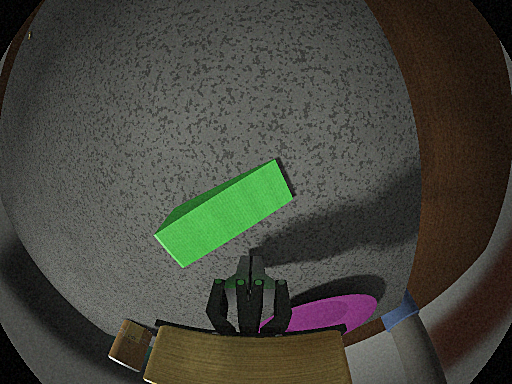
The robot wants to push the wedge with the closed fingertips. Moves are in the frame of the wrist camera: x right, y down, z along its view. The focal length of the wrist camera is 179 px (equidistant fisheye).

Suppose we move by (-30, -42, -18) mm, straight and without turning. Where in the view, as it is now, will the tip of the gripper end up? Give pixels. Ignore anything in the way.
(207, 219)

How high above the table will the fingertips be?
6 mm

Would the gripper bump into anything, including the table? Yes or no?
Yes
